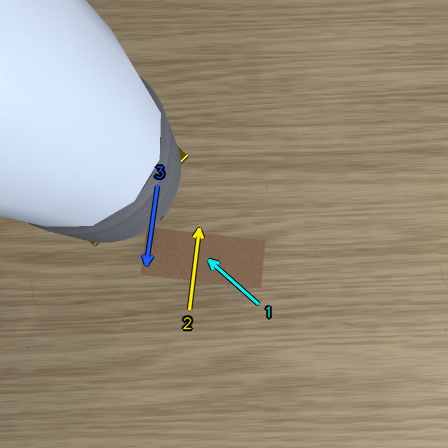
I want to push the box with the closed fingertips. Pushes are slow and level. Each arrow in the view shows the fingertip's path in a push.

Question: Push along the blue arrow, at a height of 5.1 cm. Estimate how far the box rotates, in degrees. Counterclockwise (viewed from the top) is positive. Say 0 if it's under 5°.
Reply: 29
